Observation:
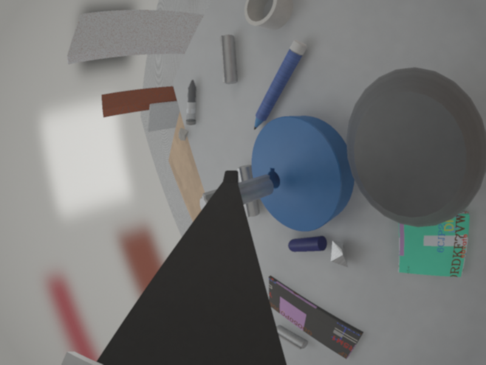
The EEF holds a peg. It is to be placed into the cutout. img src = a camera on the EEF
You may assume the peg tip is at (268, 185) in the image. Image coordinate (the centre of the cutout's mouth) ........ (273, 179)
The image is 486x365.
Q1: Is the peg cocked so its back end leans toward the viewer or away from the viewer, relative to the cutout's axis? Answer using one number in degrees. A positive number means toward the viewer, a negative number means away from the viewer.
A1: 0.0
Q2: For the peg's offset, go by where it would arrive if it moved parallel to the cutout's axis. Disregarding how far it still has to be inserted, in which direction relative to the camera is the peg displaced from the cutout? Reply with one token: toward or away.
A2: toward
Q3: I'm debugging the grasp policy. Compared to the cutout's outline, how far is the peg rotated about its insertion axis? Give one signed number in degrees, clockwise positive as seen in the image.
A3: 12.8°
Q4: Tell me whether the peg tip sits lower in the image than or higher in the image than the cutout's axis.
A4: lower
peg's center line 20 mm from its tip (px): (246, 193)
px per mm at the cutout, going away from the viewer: 0.9
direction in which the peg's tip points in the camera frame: [0.80, -0.24, 0.55]
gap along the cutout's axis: 9.8 mm
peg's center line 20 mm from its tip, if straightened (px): (246, 193)
